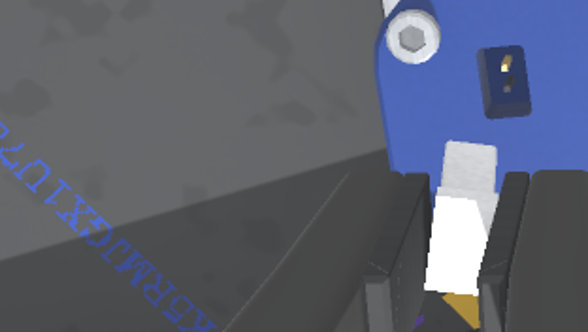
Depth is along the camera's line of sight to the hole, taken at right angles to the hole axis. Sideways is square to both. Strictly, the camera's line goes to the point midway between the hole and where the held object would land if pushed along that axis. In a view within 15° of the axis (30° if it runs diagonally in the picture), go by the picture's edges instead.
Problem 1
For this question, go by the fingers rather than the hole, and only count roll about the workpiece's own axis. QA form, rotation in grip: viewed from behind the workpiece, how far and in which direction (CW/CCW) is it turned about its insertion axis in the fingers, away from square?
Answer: 10° CW
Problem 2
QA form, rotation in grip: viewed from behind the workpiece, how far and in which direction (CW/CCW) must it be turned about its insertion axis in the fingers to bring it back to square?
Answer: 10° CCW
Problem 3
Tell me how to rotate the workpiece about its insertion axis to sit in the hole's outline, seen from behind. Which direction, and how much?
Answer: Counterclockwise, 15 degrees
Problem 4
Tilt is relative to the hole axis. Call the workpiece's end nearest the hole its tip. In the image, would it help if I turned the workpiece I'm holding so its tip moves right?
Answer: Yes
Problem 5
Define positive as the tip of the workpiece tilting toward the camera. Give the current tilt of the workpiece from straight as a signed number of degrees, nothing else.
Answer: 2
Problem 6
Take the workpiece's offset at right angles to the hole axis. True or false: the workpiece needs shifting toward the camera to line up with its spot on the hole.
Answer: True
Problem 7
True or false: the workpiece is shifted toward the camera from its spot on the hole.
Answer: False
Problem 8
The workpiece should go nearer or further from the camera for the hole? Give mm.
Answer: Nearer, 2 mm.
